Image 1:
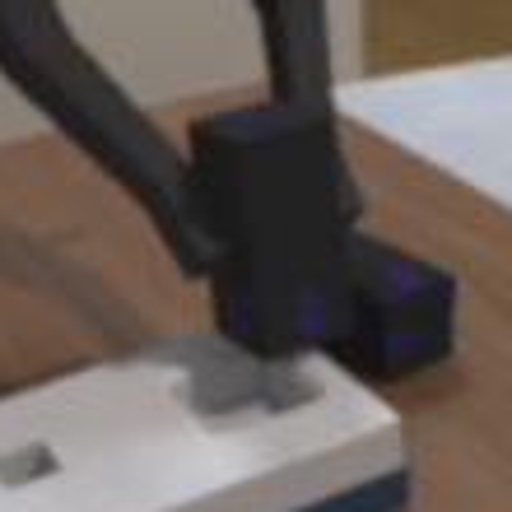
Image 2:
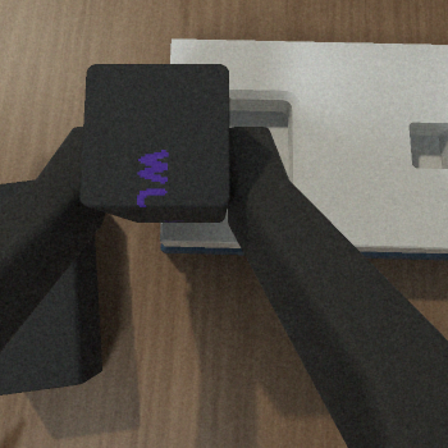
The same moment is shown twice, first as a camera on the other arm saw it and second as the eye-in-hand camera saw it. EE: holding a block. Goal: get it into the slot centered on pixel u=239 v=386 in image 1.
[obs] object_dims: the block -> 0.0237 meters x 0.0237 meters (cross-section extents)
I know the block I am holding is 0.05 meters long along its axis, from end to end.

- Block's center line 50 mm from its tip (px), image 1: (258, 118)
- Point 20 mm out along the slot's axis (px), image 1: (232, 304)
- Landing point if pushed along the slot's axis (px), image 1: (284, 342)
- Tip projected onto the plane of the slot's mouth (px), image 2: (179, 178)
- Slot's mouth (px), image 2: (246, 141)
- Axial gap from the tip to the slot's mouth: 0.3 cm
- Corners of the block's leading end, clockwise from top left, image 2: (134, 130), (225, 130), (225, 222), (131, 222)
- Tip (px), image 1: (283, 330)
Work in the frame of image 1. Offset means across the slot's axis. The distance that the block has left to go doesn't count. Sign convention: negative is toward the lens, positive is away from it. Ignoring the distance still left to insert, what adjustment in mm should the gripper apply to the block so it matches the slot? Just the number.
-17
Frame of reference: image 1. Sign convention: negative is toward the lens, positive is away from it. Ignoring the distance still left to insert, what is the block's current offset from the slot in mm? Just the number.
17
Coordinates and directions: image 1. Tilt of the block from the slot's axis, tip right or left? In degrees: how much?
Right, 3°
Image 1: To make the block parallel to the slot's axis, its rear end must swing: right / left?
Right
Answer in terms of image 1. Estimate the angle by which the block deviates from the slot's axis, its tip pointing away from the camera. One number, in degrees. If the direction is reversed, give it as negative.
-4
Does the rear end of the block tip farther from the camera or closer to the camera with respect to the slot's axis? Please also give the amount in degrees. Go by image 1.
Farther, 4°
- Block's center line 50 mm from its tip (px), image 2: (156, 133)
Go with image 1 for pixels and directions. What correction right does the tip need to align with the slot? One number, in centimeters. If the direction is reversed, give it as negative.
-1.1
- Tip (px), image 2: (178, 175)
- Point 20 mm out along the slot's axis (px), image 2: (250, 115)
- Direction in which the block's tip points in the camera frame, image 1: [0.09, 0.81, 0.58]
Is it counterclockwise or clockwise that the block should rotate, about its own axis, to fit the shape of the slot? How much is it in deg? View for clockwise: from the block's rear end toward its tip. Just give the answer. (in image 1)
Clockwise, 1°
